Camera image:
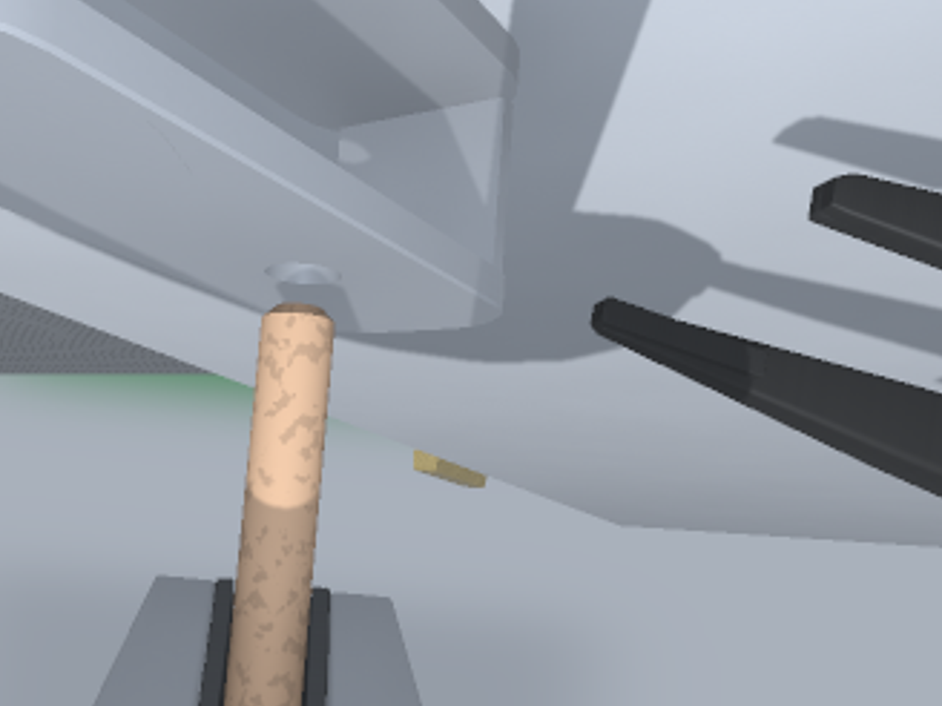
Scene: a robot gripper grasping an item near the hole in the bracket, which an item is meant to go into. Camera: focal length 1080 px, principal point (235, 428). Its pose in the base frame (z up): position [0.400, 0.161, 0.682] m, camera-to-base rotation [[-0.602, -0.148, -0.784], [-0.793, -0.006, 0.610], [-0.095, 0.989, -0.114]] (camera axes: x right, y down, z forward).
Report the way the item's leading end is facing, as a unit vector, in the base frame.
[0.00, 0.00, -1.00]
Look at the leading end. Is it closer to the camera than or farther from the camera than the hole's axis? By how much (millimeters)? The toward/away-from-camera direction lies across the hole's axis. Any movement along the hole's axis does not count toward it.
0 mm
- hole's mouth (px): (303, 274)
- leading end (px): (299, 308)
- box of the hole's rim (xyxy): [264, 263, 342, 284]
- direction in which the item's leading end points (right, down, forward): [0.10, -0.99, 0.11]
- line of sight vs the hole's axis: 75.0 degrees
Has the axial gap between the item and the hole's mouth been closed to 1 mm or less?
no
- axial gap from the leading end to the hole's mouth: 4 mm
